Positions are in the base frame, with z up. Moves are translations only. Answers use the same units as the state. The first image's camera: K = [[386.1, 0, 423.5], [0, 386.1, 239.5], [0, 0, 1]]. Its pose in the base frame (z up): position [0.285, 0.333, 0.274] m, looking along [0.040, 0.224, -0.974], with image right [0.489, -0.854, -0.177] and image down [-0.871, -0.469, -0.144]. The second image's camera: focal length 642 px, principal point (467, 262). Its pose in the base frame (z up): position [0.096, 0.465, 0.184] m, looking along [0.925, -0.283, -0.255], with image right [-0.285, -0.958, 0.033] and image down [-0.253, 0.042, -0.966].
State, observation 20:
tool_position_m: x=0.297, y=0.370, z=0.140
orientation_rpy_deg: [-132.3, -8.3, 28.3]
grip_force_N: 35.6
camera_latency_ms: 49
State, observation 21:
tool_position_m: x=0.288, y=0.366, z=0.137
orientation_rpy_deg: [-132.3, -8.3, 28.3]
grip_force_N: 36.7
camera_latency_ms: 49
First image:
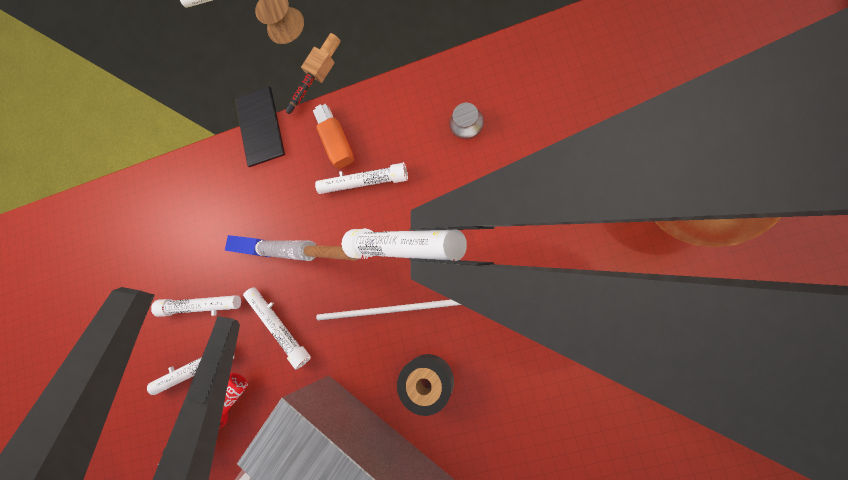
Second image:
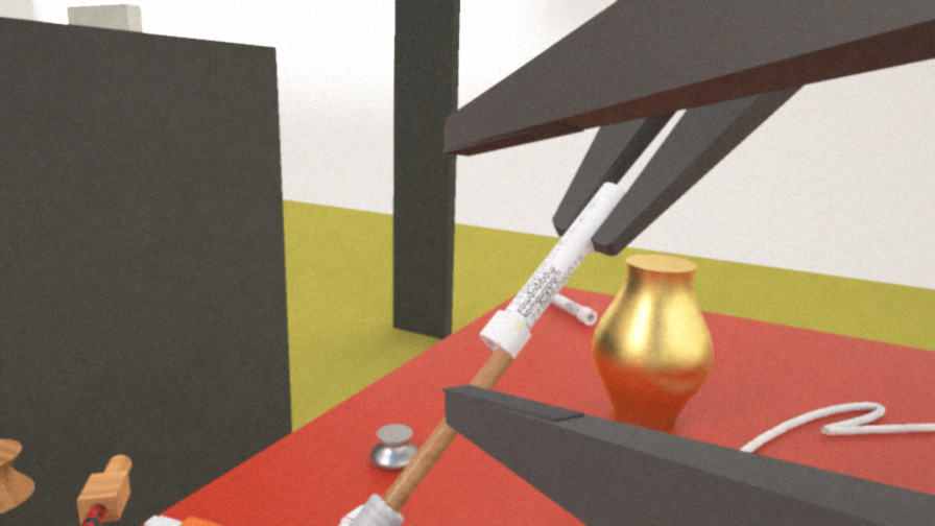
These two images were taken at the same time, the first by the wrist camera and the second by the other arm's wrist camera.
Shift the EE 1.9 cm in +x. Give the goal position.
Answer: x=0.307, y=0.366, z=0.137

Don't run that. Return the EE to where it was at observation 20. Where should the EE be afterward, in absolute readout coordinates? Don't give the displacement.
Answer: x=0.297, y=0.370, z=0.140
